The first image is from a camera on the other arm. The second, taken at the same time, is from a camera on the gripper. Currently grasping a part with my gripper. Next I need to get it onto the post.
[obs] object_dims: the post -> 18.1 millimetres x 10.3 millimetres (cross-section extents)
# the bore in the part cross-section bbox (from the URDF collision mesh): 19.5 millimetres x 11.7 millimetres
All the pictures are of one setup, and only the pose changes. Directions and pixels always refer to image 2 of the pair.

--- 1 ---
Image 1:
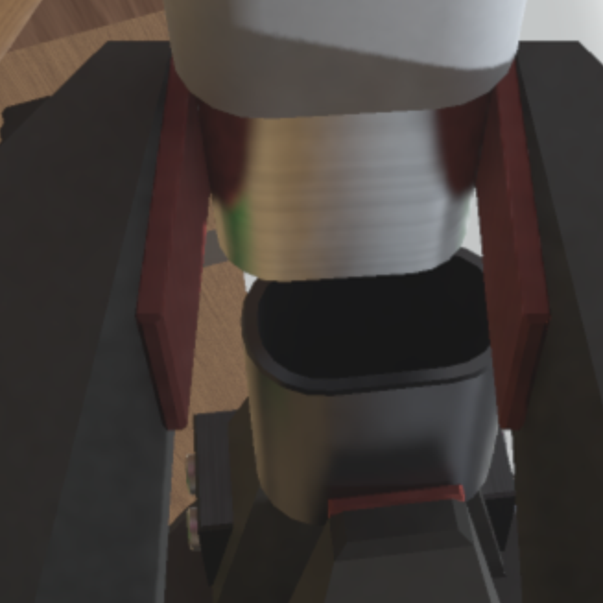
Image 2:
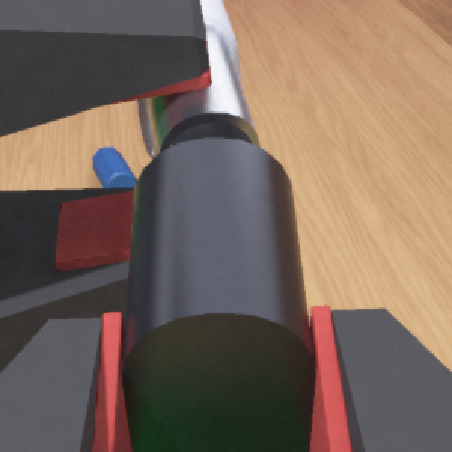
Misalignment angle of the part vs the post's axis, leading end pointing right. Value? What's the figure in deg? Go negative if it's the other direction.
7
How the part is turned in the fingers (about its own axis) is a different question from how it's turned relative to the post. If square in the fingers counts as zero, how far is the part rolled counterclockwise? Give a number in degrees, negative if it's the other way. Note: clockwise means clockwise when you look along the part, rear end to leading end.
0
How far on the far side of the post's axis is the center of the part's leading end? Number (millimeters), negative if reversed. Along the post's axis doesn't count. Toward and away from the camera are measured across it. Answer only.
-3.1
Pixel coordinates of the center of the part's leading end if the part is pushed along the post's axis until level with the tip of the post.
(197, 170)
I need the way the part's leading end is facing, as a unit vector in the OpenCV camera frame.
[-0.01, -0.76, 0.65]

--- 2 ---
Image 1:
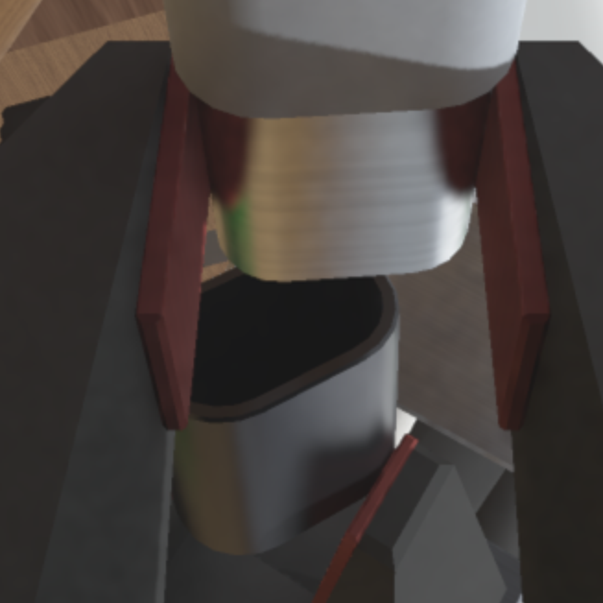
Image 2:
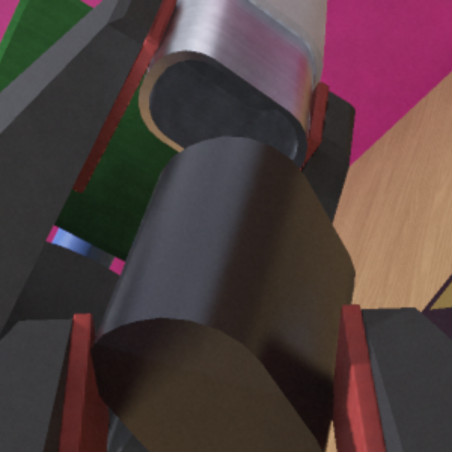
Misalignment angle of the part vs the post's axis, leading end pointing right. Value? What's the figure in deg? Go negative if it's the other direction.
4
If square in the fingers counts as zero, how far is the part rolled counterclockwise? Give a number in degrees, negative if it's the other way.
29
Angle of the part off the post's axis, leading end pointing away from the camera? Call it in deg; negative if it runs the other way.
-8
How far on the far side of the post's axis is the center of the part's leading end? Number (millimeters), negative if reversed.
2.7
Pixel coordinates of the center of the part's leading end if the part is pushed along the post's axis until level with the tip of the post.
(269, 159)
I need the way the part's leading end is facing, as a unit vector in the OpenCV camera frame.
[0.21, -0.77, 0.60]
